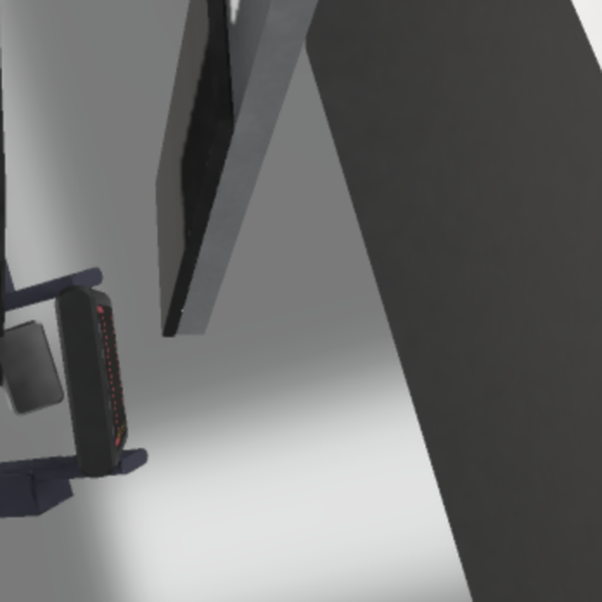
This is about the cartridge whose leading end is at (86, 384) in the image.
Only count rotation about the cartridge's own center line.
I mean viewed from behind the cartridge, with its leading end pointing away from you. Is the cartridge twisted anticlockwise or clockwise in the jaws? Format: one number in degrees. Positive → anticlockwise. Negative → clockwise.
7
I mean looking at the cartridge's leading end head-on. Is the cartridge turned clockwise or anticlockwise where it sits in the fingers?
clockwise
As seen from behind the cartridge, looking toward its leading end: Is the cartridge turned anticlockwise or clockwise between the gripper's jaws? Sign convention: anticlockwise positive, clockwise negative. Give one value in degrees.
7
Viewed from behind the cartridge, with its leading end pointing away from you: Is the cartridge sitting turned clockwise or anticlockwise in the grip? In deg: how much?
7 deg anticlockwise
